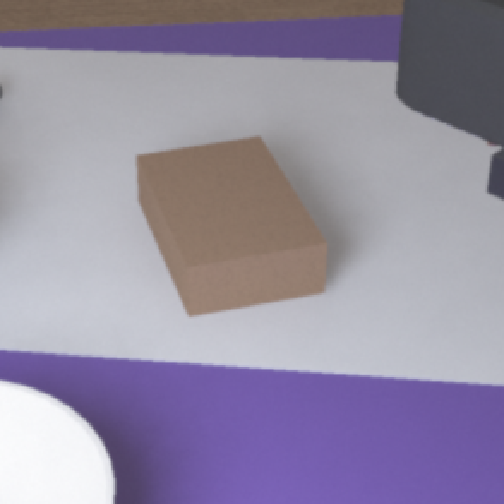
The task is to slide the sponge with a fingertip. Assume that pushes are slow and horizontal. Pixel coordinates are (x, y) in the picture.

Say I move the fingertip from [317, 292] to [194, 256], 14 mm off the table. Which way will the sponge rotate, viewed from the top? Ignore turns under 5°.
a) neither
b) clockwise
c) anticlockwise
b

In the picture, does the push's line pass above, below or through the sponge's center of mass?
Below it

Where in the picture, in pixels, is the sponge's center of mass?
[226, 221]

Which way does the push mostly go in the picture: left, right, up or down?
left
